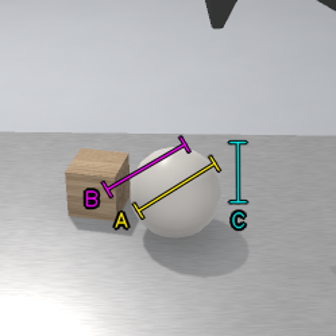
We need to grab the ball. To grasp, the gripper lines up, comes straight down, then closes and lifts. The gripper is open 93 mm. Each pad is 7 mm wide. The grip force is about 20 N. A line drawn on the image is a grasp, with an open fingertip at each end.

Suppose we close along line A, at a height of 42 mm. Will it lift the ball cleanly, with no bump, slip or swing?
Yes
